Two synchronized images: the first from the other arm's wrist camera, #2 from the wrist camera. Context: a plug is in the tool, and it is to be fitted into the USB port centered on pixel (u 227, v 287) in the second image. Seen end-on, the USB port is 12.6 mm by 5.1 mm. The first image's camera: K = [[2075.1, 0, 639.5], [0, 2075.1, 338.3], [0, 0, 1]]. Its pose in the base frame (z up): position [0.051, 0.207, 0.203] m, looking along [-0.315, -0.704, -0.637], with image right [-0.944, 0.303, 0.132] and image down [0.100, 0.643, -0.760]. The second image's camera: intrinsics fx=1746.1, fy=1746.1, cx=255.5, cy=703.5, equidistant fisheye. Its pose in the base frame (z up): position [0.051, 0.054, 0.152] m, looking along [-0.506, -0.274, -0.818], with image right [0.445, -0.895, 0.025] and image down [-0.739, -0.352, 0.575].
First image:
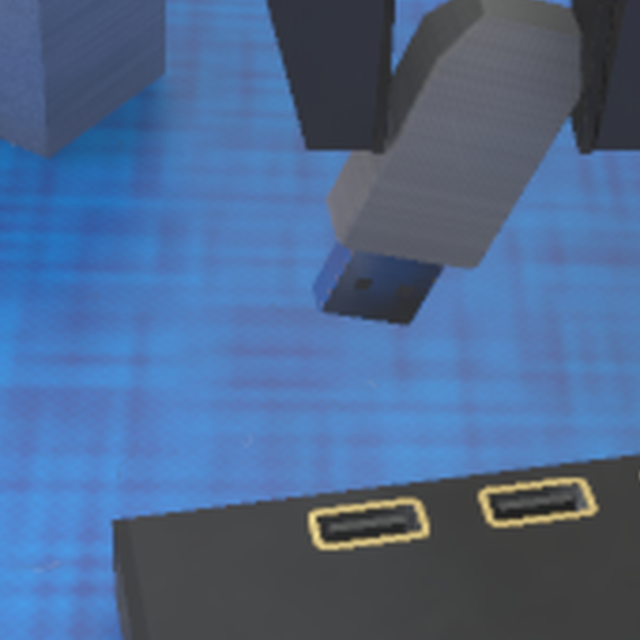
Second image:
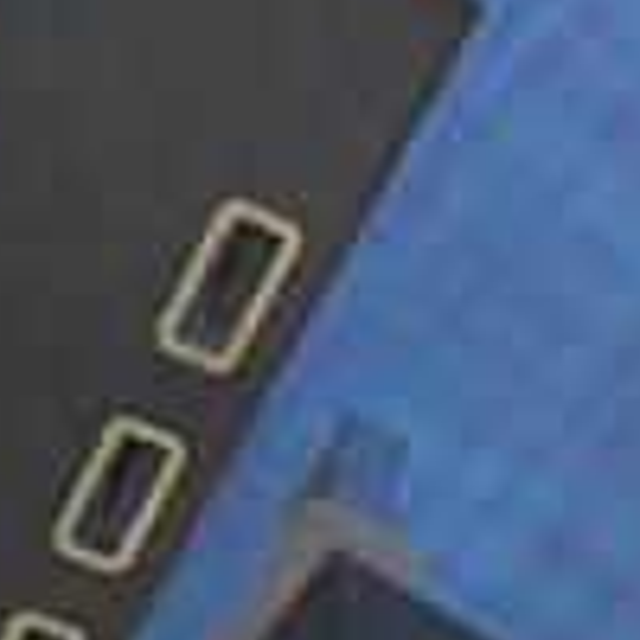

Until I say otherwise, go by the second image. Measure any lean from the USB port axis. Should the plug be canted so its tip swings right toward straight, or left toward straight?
Left
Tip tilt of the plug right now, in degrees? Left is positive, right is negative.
-15°
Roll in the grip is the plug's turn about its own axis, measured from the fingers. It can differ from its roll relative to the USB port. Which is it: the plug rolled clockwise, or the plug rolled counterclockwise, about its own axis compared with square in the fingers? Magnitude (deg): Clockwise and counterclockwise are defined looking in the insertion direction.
Counterclockwise, 8°
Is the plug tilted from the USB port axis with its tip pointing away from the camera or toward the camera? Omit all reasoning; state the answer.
Toward
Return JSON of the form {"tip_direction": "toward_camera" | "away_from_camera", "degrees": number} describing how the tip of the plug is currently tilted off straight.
{"tip_direction": "toward_camera", "degrees": 13}
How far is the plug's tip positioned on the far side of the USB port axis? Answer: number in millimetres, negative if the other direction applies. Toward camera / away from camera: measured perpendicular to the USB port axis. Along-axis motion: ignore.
+4
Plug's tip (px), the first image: (360, 307)
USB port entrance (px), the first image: (369, 524)
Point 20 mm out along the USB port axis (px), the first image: (377, 405)
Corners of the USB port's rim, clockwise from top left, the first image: (314, 515), (413, 503), (423, 532), (322, 545)
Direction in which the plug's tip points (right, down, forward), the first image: [-0.47, 0.68, 0.57]
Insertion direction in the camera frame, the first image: [-0.13, 0.76, 0.64]
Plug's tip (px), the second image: (344, 477)
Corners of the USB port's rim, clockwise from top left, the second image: (233, 210), (289, 236), (222, 361), (167, 337)
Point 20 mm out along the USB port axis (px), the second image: (230, 387)
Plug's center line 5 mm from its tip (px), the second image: (330, 526)
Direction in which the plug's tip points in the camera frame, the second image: [0.22, -0.75, 0.63]
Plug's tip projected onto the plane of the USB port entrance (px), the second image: (320, 321)
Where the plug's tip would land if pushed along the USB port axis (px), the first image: (350, 478)
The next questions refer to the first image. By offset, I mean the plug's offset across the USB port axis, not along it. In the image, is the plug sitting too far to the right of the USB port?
No
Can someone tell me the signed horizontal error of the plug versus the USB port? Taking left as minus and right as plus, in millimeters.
-3 mm
